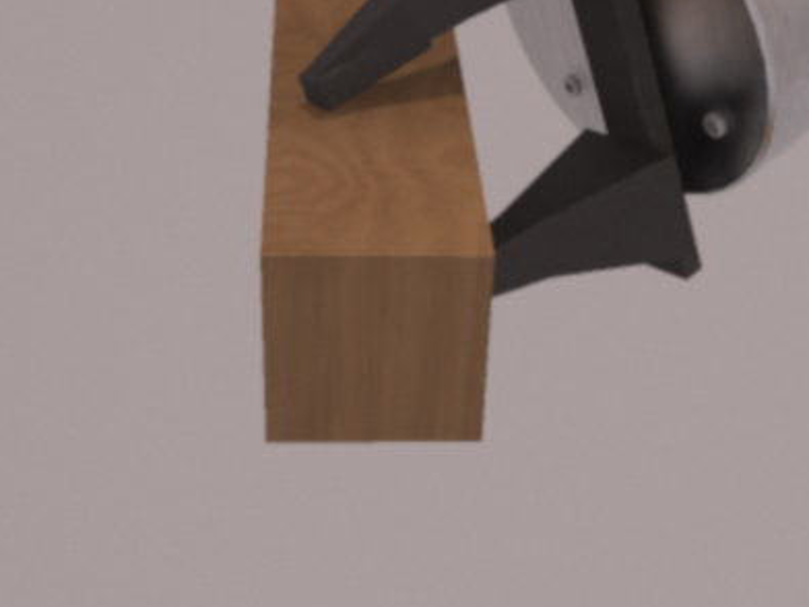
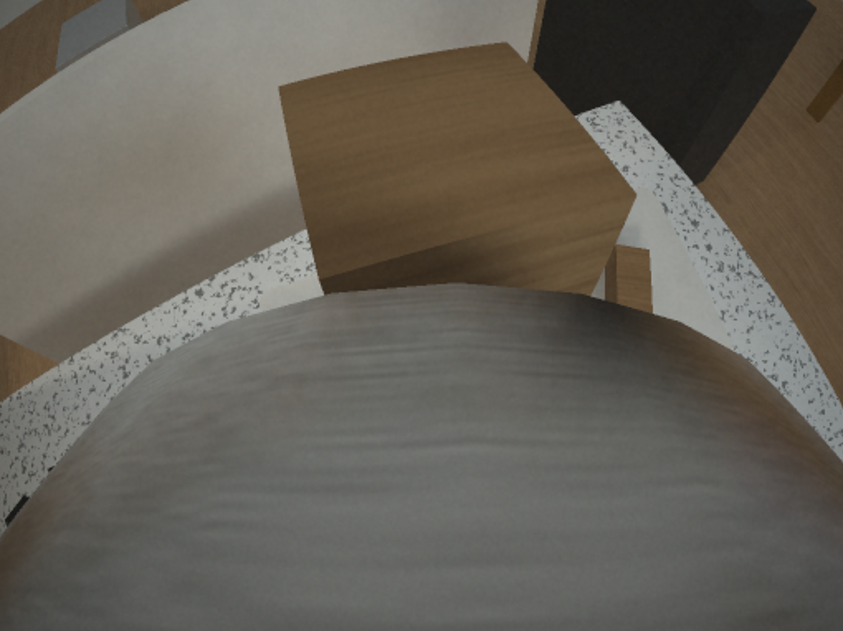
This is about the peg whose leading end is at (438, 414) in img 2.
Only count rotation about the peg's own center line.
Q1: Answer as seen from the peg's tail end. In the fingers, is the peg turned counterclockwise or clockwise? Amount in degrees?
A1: counterclockwise, 19.2 degrees
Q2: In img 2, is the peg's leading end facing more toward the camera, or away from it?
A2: away
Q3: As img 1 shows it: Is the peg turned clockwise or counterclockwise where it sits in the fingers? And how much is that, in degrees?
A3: clockwise, 19.2 degrees
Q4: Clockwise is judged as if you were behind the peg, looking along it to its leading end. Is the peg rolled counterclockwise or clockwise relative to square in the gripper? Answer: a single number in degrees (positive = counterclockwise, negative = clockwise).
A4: 19.2
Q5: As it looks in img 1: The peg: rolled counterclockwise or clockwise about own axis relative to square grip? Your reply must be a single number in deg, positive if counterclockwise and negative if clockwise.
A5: -19.2
